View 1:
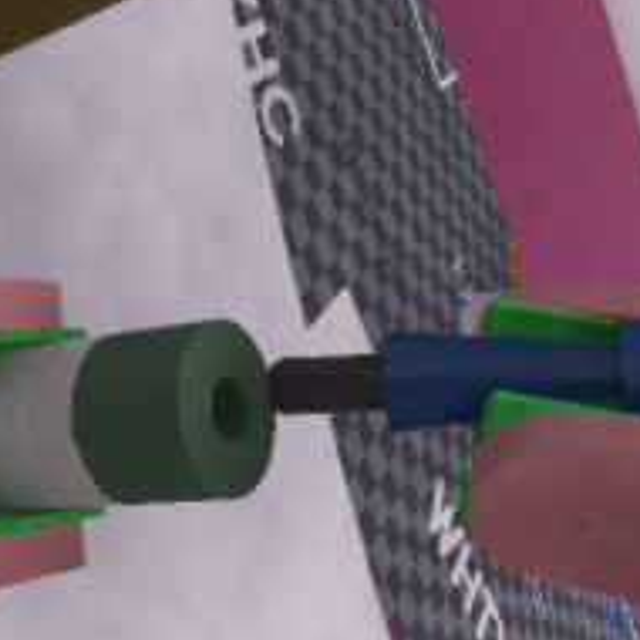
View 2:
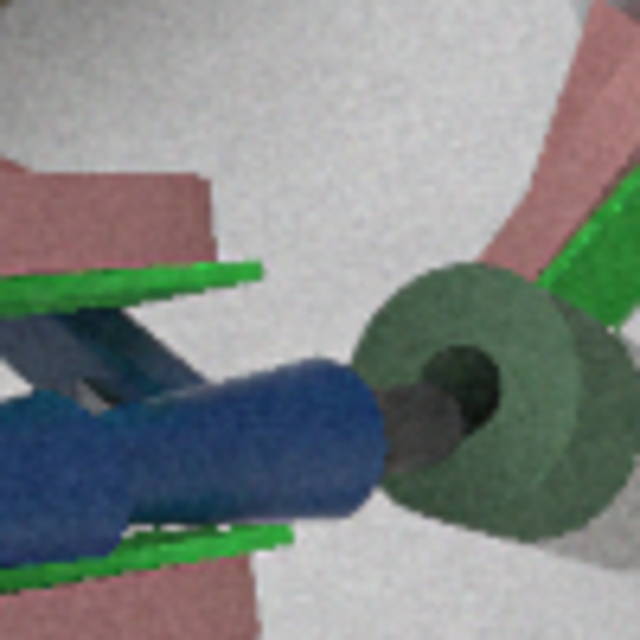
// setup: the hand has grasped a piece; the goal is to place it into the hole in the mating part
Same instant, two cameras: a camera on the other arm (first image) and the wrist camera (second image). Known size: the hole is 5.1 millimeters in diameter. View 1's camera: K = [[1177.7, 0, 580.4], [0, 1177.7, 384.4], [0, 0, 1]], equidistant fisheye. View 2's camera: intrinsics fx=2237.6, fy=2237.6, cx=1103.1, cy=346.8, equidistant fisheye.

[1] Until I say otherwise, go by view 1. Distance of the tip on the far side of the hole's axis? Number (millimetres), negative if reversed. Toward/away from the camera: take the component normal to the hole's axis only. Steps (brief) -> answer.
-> View 1: tip at x=272, y=387, hole at x=229, y=408
View 2: tip at x=435, y=423, hole at x=459, y=390
Let g be the gap along the axis, d the offset away from view 1's camera, and s the offset downward in view 1
s ≈ -1.3 mm
In view 1 it looks 3.5 mm out along the axis: 0.84 g + 0.54 d = 3.5
In view 2 it looks 2.0 mm across the axis (down is positive): 0.98 d - 0.19 s = 2.0
Solving: g = 3.0 mm, d = 1.8 mm
So: +1.8

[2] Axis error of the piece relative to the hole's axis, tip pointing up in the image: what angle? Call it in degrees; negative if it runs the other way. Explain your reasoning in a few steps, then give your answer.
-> Tip at x=272, y=387
20 mm back along its center line: x=529, y=376
If it were straight, that would be at x=515, y=362
The difference has a component of 15.4 px down in the image
At about 13.51 px/mm, that's 15.4 / 13.51 = 1.1 mm
Its rear end leans asin(1.1 / 20) = 3° that way, so its tip points up in the image
So: +3

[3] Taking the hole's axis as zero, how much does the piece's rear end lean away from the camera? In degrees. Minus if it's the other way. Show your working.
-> If it were straight, the piece would be seen about 60° from end-on
It's seen about 78° from end-on
Its rear end leans 78 - 60 = 18° away from the camera, so its tip points towards the camera
So: +18

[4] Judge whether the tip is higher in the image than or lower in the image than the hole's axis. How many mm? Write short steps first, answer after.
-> Tip at x=272, y=387, hole at x=229, y=408
Gap along the axis ≈ 3.0 mm
Pushed straight in, it lands at x=240, y=390
Its miss has a component of 17.0 px up in the image
Scale that way ≈ 12.83 px/mm
Offset = 17.0 / 12.83 = 1.3 mm
So: 1.3 mm higher

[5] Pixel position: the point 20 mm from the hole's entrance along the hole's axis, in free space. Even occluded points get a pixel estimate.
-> x=468, y=385

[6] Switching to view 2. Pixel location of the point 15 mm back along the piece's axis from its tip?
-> x=244, y=450

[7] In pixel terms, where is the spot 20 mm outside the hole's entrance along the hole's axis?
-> x=281, y=314

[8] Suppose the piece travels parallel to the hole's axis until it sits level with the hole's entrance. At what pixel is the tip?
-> x=459, y=432

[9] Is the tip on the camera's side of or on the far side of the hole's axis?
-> Camera's side

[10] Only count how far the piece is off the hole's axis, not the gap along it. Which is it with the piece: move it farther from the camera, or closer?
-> Move it farther from the camera, 0.9 mm.

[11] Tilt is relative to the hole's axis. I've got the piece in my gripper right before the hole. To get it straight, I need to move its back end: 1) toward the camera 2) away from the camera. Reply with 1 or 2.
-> 1

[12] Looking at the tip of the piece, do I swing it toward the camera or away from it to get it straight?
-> Away
